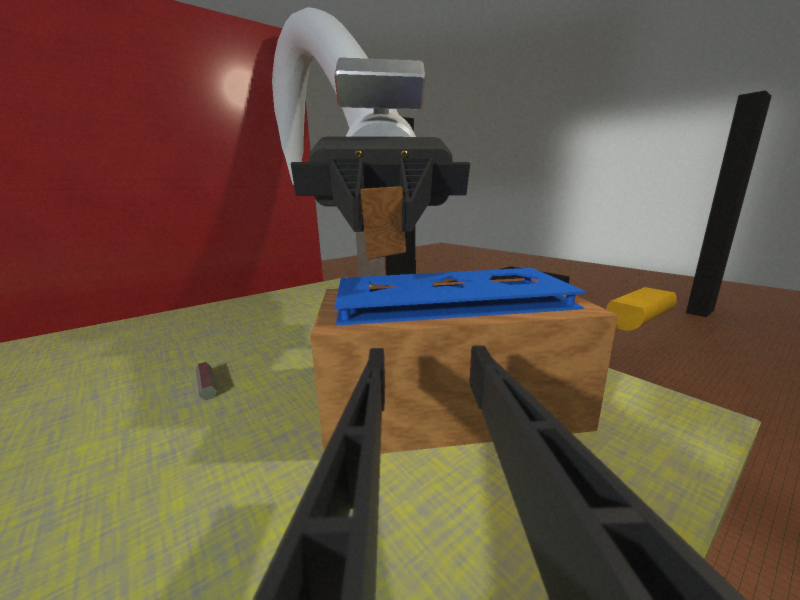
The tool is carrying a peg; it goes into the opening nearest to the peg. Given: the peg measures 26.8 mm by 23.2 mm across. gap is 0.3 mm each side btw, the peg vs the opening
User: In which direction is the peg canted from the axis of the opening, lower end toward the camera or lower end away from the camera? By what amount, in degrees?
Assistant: Away, 1°

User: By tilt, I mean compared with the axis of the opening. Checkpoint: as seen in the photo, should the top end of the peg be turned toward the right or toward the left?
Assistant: right

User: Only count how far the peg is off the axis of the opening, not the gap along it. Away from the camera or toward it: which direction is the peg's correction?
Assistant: Away from the camera.

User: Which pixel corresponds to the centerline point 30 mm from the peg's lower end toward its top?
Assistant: [376, 203]

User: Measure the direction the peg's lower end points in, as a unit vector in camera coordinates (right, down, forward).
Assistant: [0.06, 0.95, 0.32]

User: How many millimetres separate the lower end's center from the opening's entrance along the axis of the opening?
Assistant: 24 mm

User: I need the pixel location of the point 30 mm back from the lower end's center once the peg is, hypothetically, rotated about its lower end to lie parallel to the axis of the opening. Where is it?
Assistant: [378, 203]

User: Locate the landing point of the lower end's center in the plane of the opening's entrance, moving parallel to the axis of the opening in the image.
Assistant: [382, 291]

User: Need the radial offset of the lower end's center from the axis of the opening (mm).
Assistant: 15 mm
